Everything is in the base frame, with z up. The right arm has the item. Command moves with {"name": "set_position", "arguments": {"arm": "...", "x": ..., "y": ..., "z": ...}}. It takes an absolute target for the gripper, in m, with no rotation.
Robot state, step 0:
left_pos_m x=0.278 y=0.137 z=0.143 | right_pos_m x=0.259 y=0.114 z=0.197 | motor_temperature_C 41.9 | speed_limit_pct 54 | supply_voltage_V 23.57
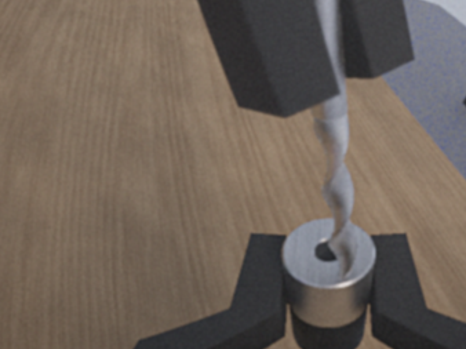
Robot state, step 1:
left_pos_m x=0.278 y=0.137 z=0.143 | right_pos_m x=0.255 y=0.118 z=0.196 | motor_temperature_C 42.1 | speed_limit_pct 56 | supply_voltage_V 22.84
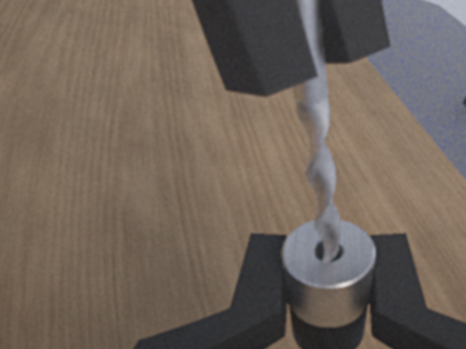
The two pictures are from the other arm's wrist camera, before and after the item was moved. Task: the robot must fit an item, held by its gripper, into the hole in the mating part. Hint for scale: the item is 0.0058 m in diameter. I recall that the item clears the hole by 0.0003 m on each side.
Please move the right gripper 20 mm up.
{"name": "set_position", "arguments": {"arm": "right", "x": 0.255, "y": 0.118, "z": 0.216}}
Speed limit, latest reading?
56%
